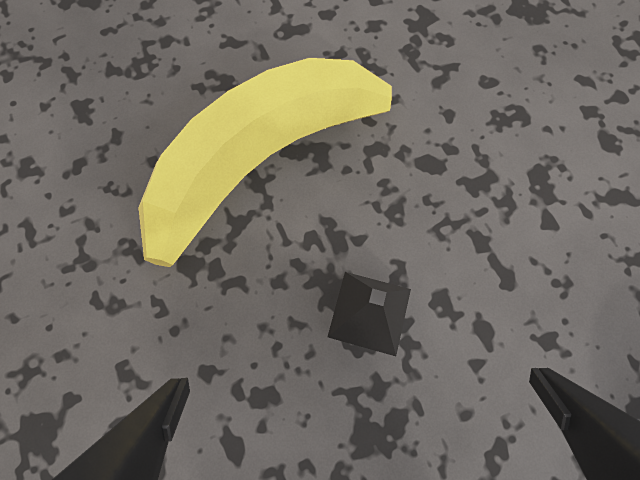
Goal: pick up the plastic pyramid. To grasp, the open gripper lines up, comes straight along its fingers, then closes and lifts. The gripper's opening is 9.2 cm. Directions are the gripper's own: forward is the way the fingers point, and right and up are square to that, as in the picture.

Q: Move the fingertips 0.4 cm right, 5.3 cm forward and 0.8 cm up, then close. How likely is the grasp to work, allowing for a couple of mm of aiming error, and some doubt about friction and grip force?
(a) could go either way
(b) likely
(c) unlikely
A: c

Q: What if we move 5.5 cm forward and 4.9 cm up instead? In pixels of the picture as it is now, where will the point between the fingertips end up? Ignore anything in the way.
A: (345, 157)

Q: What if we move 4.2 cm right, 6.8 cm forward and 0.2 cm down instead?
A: (448, 275)
